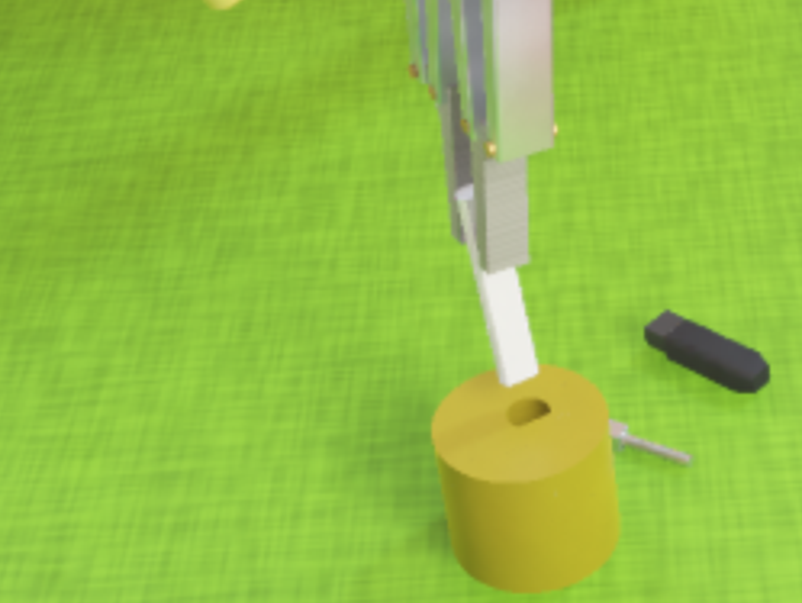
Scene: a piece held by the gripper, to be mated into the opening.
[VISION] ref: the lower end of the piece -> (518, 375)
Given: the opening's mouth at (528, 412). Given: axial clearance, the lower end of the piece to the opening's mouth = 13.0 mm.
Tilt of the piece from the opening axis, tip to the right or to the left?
Right

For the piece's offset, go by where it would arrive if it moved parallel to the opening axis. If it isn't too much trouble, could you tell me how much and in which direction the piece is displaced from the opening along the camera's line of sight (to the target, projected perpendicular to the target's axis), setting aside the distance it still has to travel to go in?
3.6 mm away from the camera

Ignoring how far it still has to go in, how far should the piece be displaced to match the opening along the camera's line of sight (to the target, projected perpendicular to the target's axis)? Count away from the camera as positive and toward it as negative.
-3.6 mm

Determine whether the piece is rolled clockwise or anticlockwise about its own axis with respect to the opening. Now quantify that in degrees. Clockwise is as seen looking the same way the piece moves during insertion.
Hard to tell from this view: somewhere between 20° clockwise and 10° anticlockwise. I'd look again from closer, or from another side.

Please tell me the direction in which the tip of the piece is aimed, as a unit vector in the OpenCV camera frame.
[0.19, 0.87, 0.45]

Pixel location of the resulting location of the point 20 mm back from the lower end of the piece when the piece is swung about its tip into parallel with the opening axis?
(511, 326)

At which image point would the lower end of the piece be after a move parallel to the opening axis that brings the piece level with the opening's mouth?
(523, 405)
